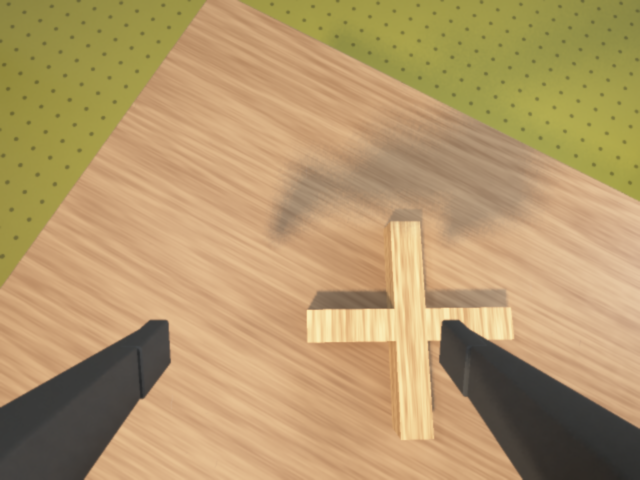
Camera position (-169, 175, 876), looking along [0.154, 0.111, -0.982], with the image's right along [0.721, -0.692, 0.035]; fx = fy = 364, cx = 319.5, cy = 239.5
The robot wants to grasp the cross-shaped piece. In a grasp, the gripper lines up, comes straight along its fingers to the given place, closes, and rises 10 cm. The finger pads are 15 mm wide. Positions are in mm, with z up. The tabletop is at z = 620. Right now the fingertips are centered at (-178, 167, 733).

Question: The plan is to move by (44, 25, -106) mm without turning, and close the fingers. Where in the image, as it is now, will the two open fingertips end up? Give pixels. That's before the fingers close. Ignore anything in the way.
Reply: (254, 254) and (401, 255)

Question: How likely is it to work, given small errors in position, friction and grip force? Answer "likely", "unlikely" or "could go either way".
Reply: unlikely
